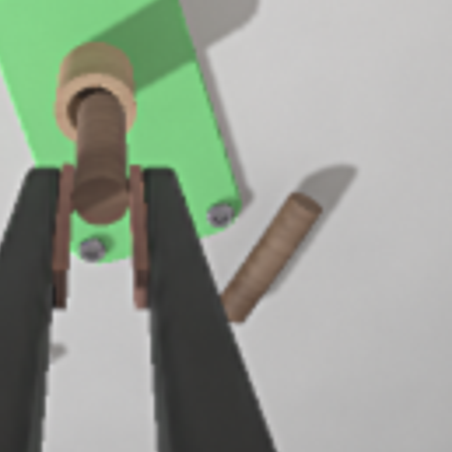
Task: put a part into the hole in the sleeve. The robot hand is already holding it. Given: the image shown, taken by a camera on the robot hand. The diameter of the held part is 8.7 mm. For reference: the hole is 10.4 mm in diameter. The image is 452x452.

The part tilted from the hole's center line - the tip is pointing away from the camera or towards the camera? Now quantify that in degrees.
0 degrees
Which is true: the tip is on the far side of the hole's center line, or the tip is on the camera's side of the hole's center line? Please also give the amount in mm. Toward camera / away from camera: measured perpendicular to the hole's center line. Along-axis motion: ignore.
camera's side, 3.8 mm
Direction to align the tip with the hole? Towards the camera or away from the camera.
away
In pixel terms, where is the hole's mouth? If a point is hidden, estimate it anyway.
[95, 111]
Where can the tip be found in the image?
[101, 114]
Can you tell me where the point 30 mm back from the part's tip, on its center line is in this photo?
[101, 189]
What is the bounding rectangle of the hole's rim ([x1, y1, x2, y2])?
[68, 87, 121, 134]
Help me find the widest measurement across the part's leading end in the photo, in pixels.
47 px
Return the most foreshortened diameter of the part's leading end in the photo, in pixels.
42 px
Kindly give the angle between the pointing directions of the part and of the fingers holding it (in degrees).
0 degrees
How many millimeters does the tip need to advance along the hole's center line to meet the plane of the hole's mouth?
10.2 mm
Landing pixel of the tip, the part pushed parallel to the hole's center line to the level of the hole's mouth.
[101, 93]
